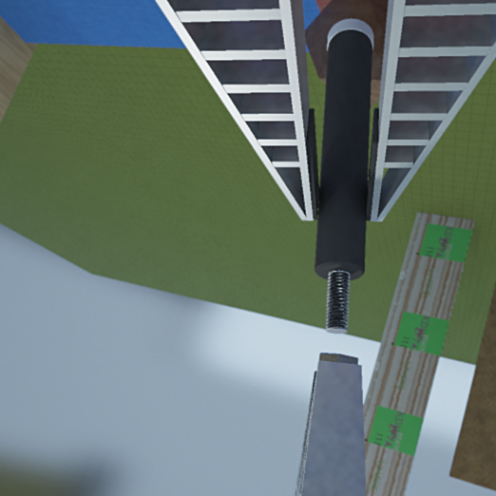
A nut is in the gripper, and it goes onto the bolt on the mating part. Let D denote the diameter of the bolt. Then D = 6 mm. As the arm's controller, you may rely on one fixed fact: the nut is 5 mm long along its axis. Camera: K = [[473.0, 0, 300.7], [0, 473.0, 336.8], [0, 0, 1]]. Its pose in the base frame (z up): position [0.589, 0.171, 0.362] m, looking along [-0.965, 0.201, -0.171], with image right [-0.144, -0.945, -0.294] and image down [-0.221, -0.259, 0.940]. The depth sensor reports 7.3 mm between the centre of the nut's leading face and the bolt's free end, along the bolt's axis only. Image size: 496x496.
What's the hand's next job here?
Swing the nut's tail end 5 degrees right and 4 degrees towards the camera, pivoting on its leading end. Move the nut 1 mm left and 4 mm away from the camera. Then guide it straight on.
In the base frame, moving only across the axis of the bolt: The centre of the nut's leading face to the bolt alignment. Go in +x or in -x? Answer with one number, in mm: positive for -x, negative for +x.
4
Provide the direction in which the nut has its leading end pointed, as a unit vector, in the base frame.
[0.05, 0.14, -0.99]
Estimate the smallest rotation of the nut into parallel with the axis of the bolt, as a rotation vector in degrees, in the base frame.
[6, 3, 1]
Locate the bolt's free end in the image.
[336, 331]
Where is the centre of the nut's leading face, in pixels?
[339, 356]
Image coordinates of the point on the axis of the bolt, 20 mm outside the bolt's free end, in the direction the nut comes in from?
[332, 408]
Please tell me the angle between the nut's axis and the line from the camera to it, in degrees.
83 degrees
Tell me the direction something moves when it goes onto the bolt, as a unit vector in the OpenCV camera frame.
[0.06, -0.97, 0.23]
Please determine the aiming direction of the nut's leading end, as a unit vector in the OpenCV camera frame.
[0.15, -0.98, 0.15]
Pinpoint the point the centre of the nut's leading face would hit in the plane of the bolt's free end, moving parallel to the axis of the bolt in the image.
[340, 328]
